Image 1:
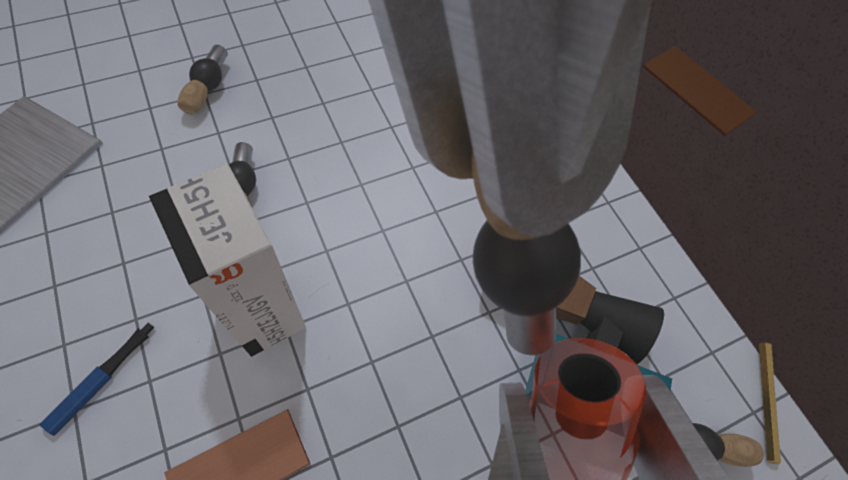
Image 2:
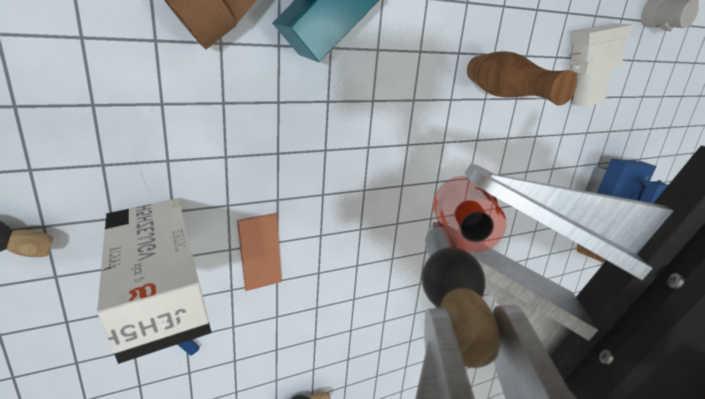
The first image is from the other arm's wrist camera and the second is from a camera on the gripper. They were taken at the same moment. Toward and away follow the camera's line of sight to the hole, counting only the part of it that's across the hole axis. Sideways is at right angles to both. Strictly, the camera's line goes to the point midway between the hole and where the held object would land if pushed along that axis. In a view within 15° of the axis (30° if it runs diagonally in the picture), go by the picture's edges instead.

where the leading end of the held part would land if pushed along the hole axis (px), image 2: (438, 236)
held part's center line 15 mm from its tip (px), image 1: (527, 286)
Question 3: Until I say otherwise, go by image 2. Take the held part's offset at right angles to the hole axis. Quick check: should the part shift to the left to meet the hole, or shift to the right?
It should shift to the right.
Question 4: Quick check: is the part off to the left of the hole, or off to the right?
It's off to the left.
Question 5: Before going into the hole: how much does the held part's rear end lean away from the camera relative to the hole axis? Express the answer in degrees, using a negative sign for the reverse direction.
9
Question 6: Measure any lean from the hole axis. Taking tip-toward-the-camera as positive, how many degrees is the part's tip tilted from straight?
9 degrees
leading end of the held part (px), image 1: (531, 335)
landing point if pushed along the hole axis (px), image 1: (530, 340)
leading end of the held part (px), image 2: (439, 238)
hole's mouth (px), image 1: (589, 376)
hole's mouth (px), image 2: (477, 227)
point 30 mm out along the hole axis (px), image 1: (613, 250)
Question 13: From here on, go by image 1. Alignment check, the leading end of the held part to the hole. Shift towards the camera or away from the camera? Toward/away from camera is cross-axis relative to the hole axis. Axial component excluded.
towards
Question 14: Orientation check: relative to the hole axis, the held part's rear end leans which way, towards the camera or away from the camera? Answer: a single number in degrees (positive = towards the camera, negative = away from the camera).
8
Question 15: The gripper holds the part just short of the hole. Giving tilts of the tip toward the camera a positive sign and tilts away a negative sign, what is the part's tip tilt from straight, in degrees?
-8°
